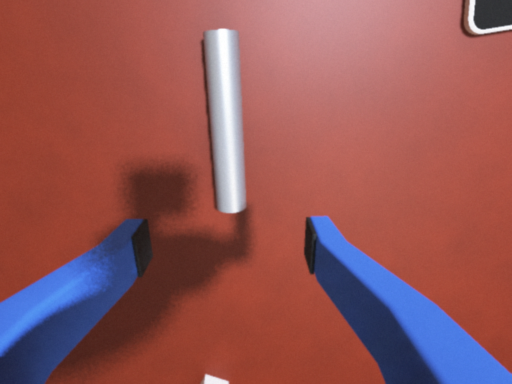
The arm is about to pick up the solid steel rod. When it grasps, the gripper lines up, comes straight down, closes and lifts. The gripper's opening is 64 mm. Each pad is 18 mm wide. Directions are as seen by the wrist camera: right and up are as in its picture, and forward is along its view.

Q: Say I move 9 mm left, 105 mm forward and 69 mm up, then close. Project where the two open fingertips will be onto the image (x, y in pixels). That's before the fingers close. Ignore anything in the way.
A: (187, 125) and (271, 124)

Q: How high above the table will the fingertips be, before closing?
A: 5 mm

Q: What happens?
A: It's held firmly, and lifts cleanly.

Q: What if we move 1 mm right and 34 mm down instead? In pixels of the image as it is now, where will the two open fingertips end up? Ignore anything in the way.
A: (152, 319) and (306, 316)

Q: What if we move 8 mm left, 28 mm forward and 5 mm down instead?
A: (154, 239) and (280, 237)

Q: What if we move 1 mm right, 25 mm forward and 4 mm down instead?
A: (170, 238) and (299, 236)

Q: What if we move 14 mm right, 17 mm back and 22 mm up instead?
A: (172, 183) and (349, 180)

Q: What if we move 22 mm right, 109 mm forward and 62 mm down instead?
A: (227, 297) and (310, 296)

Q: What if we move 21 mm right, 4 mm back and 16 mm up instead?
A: (199, 200) and (358, 197)

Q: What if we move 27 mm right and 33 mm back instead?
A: (202, 254) and (410, 250)

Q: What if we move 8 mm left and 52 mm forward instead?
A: (167, 224) and (277, 223)
